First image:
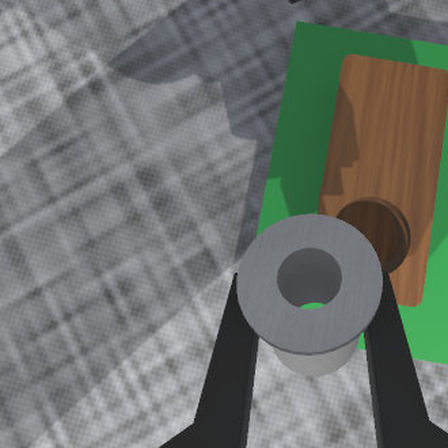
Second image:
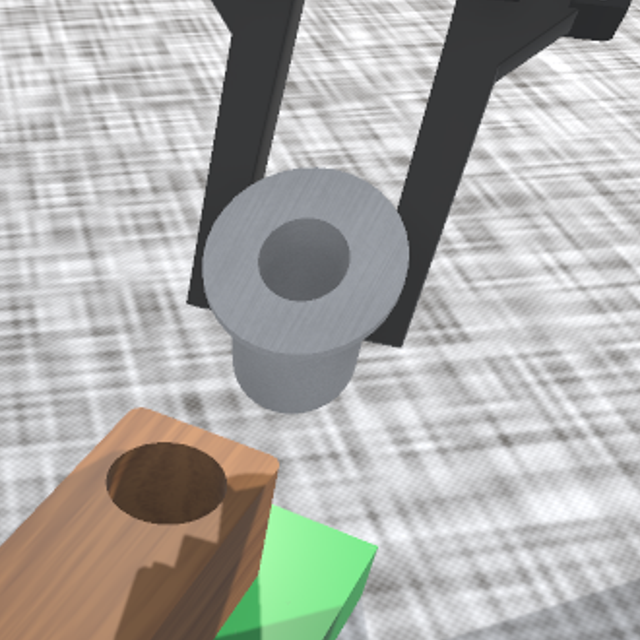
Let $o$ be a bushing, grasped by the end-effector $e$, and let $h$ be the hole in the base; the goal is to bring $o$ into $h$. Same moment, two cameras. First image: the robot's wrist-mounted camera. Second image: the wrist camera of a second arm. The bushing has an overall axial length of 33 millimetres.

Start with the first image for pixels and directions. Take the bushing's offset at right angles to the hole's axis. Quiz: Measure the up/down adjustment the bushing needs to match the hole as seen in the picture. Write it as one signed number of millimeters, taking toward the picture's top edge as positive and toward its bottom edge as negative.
+24.5 mm
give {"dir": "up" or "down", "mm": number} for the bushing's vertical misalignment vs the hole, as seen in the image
{"dir": "down", "mm": 24.5}
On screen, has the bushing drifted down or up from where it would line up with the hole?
Down
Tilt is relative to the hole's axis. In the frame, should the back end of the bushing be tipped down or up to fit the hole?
down
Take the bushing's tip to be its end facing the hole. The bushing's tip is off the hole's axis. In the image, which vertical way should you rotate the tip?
Up
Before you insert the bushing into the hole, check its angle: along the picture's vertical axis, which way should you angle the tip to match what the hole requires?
Up
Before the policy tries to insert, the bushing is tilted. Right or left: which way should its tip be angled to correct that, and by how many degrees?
Left, 2 degrees
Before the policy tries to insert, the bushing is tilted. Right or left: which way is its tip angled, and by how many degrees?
Right, 2 degrees
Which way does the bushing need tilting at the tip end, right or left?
Left
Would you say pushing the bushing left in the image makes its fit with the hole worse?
Yes
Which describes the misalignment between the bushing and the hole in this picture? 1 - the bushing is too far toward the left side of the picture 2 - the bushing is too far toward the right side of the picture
1
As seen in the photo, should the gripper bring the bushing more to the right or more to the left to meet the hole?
It should bring it more to the right.
